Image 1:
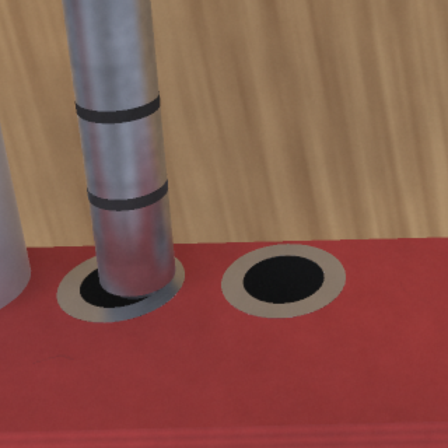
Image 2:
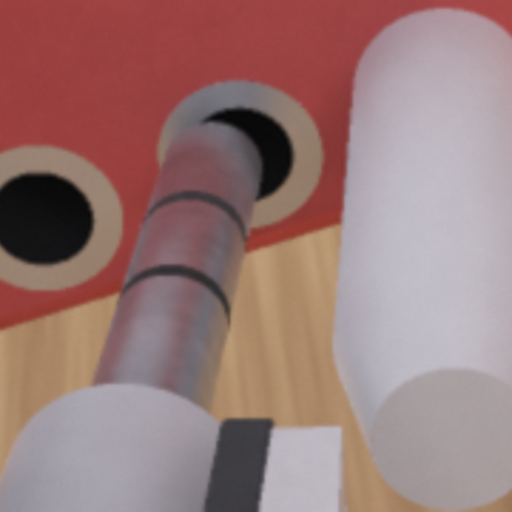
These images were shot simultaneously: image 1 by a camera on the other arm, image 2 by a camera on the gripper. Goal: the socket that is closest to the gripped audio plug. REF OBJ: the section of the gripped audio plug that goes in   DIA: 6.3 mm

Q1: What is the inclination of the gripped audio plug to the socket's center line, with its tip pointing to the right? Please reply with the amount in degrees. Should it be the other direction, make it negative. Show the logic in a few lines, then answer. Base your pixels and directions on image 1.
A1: Tip at (139, 283)
20 mm back along its center line: (114, 65)
If it were straight, that would be at (106, 66)
The difference has a component of 7.4 px to the right
At about 13.55 px/mm, that's 7.4 / 13.55 = 0.5 mm
Its tail end leans asin(0.5 / 20) = 1° that way, so its tip points to the left
Answer: -1
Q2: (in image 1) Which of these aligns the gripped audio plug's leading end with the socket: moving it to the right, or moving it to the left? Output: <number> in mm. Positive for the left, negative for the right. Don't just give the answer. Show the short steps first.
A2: Tip at (139, 283), socket at (121, 282)
Gap along the axis ≈ 0.2 mm
Pushed straight in, it lands at (139, 285)
Its miss has a component of 16.8 px to the right
Scale that way ≈ 12.08 px/mm
Offset = 16.8 / 12.08 = 1.4 mm
Answer: 1.4
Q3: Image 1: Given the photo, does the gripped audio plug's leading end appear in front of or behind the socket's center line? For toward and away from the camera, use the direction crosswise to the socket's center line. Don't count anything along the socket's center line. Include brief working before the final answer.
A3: Image 1: tip at (139, 283), socket at (121, 282)
Image 2: tip at (214, 158), socket at (240, 155)
Let g be the gap along the axis, d the offset away from image 1's camera, and s the offset to the right in image 1
s ≈ 1.4 mm
In image 1 it looks -0.3 mm out along the axis: 0.83 g + 0.56 d - 0.01 s = -0.3
In image 2 it looks -1.6 mm across the axis (right is positive): 0.76 d - 0.65 s = -1.6
Solving: g = 0.3 mm, d = -0.9 mm
Answer: In front
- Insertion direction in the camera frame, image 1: [0.02, 0.92, 0.39]
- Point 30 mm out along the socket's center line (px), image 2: (175, 471)
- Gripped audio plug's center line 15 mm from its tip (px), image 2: (177, 297)
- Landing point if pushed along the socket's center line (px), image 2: (215, 157)
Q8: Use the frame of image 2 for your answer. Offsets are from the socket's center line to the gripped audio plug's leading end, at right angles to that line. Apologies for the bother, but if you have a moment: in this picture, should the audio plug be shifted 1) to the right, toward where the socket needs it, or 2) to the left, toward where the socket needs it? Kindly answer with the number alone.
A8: 1
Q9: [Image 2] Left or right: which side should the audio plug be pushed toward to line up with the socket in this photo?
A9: right
